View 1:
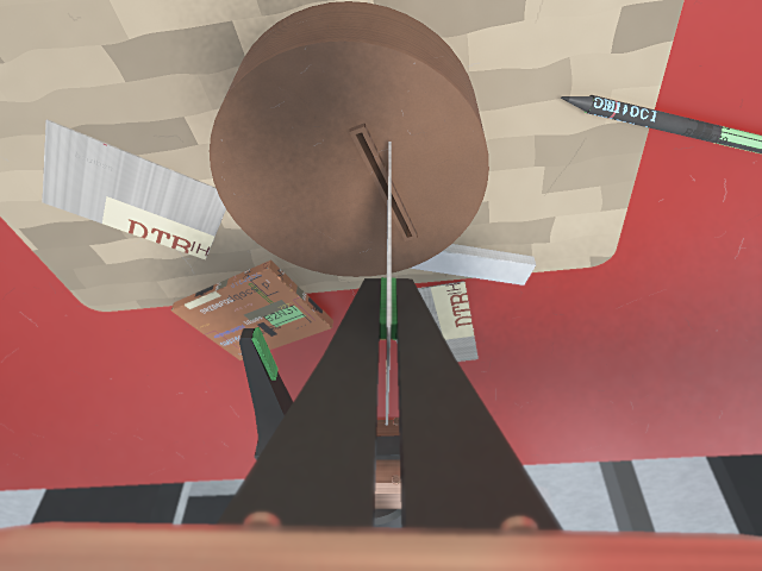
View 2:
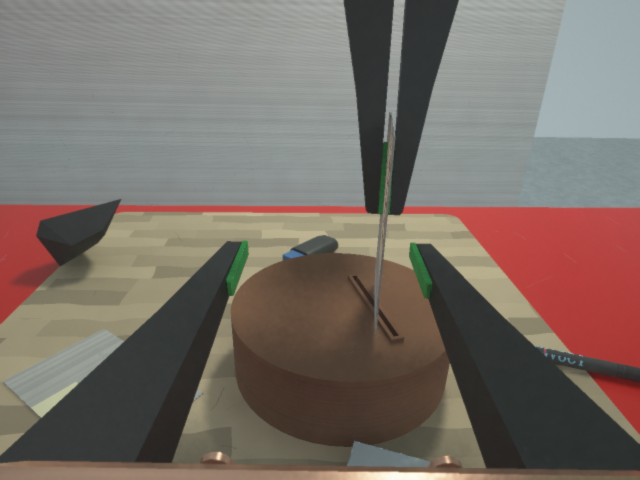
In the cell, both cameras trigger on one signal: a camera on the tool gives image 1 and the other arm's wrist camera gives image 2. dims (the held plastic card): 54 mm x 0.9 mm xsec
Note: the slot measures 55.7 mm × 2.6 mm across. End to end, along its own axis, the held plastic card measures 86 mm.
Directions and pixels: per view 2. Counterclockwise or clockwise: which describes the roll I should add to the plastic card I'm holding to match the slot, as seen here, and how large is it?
Counterclockwise, 23°.

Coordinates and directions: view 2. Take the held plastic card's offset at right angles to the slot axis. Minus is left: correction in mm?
-1 mm

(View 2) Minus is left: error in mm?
1 mm

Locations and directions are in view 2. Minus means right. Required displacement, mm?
1 mm

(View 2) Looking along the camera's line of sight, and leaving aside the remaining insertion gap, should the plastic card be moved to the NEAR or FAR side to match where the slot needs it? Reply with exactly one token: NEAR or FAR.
FAR

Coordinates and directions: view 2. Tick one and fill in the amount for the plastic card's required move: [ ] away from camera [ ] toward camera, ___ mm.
Away from camera, 3 mm

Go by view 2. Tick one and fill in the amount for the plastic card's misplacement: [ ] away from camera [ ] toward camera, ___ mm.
Toward camera, 3 mm
